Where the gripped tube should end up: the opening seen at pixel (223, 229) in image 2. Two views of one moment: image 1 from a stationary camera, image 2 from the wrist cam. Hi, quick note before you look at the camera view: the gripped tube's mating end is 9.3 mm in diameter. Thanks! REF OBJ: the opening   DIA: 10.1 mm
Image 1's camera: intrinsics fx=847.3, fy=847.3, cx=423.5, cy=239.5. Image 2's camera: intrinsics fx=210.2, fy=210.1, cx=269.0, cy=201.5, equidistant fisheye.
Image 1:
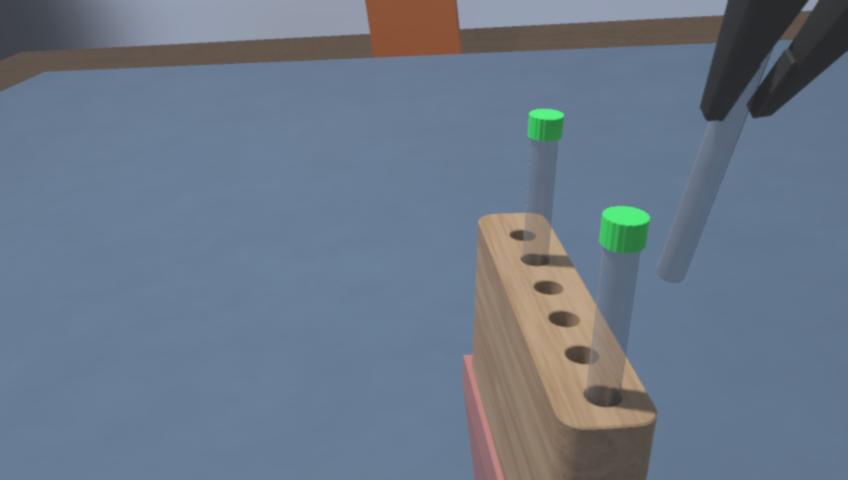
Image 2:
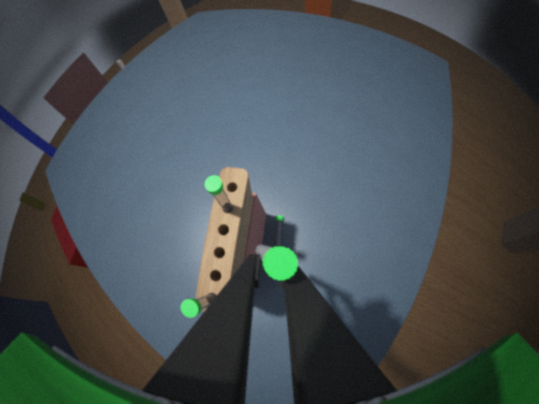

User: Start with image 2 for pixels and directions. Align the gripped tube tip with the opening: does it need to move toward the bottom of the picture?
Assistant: no
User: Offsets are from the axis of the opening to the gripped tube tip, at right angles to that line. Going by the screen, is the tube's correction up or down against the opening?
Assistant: The correction is up on the screen.
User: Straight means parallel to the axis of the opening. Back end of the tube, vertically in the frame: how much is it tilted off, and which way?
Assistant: 8°, down
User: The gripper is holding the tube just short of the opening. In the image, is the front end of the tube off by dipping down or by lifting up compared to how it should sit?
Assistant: up
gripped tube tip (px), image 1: [669, 275]
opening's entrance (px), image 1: [548, 287]
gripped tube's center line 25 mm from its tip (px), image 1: [693, 210]
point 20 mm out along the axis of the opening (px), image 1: [553, 234]
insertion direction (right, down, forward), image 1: [-0.01, 0.90, 0.44]
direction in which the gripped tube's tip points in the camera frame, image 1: [-0.15, 0.83, 0.54]
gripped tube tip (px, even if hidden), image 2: [261, 250]
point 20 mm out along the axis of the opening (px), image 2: [218, 224]
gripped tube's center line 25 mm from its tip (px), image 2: [263, 251]
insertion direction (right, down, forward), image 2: [0.00, 0.32, 0.95]
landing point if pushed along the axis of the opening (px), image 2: [261, 251]
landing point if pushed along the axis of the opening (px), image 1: [665, 302]
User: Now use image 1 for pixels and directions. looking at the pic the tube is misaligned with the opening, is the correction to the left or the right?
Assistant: to the left
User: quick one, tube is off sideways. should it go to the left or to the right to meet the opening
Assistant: to the left
